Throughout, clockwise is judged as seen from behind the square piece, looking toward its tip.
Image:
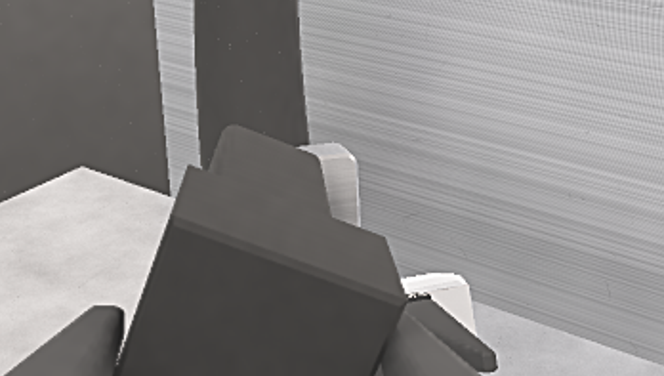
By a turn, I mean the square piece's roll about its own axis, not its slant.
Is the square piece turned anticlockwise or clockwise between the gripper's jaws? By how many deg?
clockwise, 19.2°
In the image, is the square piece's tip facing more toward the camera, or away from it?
away
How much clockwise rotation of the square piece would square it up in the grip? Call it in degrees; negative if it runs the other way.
-19.2
